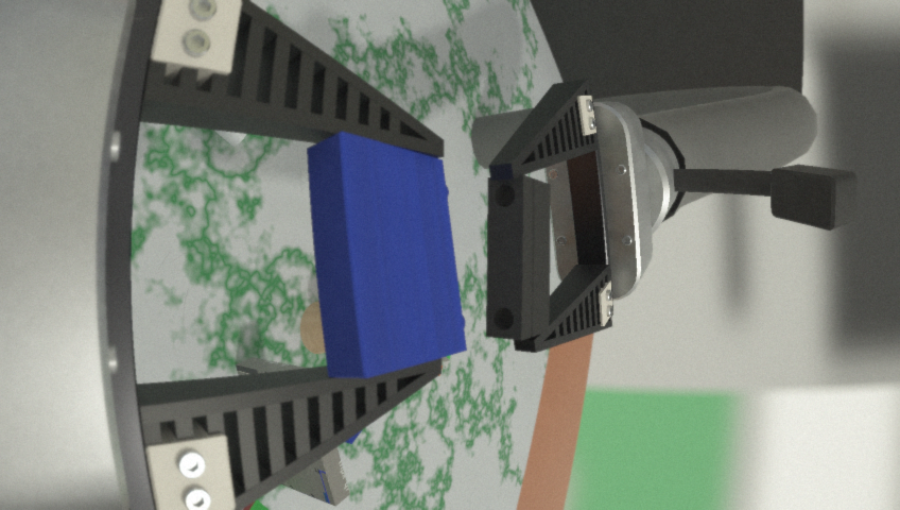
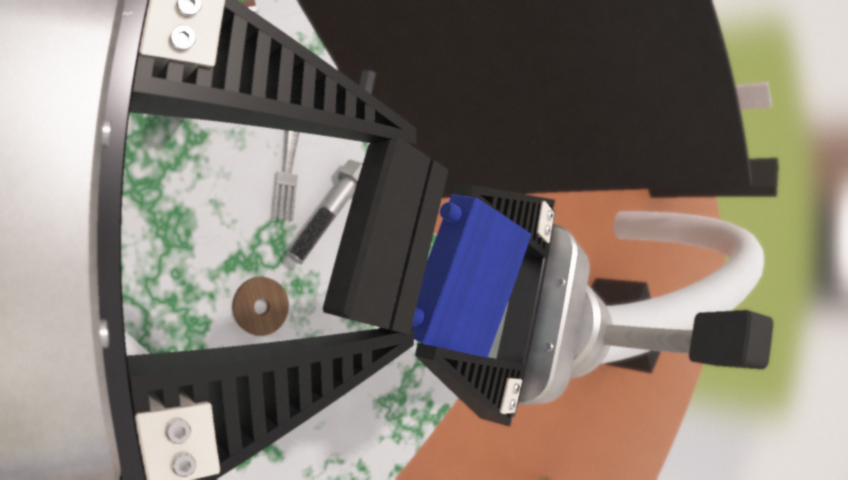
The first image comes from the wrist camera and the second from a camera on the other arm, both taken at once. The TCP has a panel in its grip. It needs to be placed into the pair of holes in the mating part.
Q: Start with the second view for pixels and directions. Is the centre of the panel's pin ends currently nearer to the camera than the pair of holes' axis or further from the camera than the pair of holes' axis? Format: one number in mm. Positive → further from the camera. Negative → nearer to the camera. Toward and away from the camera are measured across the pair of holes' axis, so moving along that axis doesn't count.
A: +10
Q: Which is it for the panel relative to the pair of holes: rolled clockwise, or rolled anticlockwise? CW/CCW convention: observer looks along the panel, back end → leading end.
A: anticlockwise
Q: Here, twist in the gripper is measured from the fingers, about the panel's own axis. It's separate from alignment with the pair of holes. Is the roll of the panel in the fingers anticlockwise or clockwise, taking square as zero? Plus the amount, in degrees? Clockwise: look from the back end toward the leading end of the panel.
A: anticlockwise, 9°
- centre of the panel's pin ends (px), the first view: (449, 256)
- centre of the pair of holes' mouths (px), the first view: (504, 257)
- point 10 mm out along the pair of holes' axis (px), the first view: (488, 257)
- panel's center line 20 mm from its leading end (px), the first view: (407, 256)
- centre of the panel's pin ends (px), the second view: (426, 261)
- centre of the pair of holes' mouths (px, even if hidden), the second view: (414, 248)
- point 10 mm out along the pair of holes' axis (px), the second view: (435, 257)
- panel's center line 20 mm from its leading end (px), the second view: (460, 276)
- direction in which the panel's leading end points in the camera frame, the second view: [-0.66, -0.32, -0.68]
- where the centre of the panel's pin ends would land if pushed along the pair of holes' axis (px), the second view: (393, 247)
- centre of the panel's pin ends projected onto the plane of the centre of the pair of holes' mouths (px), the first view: (477, 257)
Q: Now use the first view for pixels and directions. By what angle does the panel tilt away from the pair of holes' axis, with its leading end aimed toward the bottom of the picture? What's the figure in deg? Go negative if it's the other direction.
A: 0
